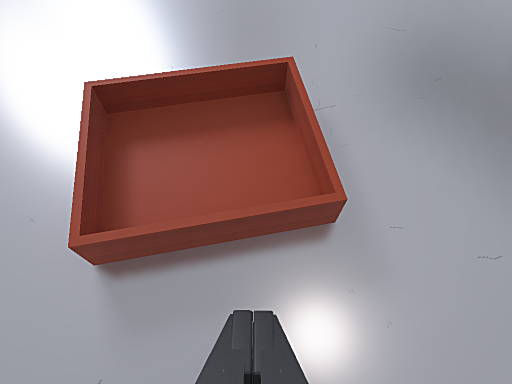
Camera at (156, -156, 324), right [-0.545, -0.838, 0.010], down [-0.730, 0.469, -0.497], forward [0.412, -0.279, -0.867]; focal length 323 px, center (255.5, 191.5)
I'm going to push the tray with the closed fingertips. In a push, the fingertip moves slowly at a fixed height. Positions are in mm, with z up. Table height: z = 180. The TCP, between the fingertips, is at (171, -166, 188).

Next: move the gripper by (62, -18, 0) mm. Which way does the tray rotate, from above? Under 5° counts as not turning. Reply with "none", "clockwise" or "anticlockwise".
none

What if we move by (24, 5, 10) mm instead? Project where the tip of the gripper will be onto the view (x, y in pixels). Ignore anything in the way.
(208, 273)

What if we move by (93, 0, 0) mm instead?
(153, 160)

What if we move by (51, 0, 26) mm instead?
(181, 196)

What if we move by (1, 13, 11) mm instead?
(220, 339)
